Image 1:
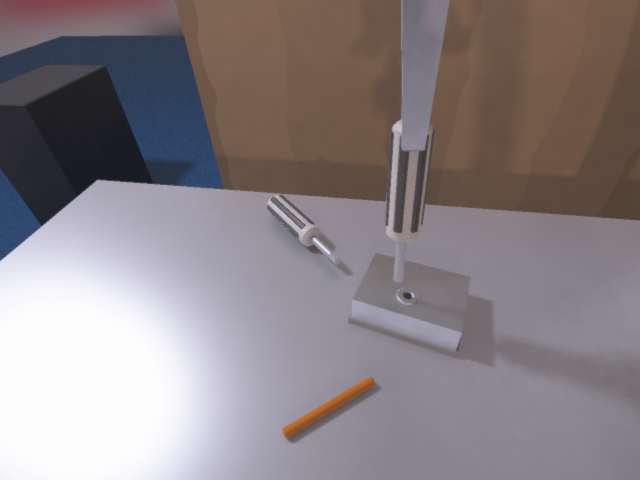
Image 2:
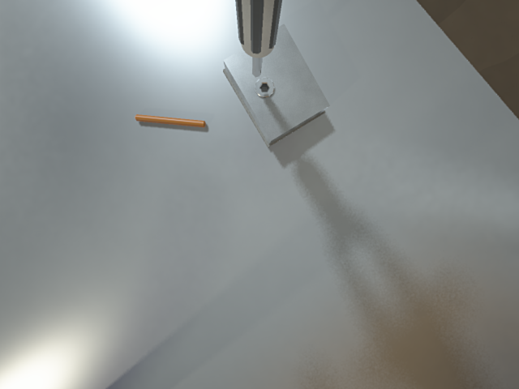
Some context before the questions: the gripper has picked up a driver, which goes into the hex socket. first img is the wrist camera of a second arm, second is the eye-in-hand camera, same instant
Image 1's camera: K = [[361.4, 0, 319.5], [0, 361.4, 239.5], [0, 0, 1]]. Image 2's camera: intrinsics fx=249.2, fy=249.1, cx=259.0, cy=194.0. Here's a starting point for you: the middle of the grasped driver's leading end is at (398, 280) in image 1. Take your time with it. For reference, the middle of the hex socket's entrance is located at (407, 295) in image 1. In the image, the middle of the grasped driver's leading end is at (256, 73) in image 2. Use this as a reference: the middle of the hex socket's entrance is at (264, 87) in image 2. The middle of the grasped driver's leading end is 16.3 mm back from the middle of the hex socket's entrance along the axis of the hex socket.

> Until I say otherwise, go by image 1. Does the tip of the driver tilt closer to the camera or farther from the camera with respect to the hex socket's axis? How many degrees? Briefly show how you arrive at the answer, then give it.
If it were straight, the driver would be seen about 48° from end-on
It's seen about 49° from end-on
Its tail end leans 49 - 48 = 1° farther from the camera, so its tip points closer to the camera
=> 1° closer
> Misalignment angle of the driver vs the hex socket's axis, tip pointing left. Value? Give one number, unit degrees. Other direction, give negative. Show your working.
Tip at (398, 280)
50 mm back along its center line: (403, 225)
If it were straight, that would be at (407, 227)
The difference has a component of 4.0 px left
At about 1.48 px/mm, that's 4.0 / 1.48 = 2.7 mm
Its tail end leans asin(2.7 / 50) = 3° that way, so its tip points right
=> -3
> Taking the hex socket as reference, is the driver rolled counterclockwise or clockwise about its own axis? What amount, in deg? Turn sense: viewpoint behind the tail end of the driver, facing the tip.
Can't tell exactly from this view: somewhere between 9° clockwise and 19° counterclockwise. I'd look again from closer, or from another side.
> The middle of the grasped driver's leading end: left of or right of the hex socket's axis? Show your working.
Tip at (398, 280), hex socket at (407, 295)
Gap along the axis ≈ 16.3 mm
Pushed straight in, it lands at (396, 295)
Its miss has a component of 11.7 px left
Scale that way ≈ 1.29 px/mm
Offset = 11.7 / 1.29 = 9.1 mm
=> Left
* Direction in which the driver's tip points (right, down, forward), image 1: [0.05, 0.82, 0.57]
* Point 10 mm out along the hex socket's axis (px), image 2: (265, 83)
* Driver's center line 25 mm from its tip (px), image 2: (257, 56)
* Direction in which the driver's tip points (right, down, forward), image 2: [-0.03, 0.00, 1.00]
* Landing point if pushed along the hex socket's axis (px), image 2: (256, 80)
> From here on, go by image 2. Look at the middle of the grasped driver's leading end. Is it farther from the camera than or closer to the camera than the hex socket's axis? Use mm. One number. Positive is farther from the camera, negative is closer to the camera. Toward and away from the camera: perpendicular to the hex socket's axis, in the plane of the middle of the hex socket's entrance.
+4.7
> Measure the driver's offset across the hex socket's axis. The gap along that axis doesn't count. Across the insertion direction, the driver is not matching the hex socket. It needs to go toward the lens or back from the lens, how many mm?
Toward the lens, 4.7 mm.
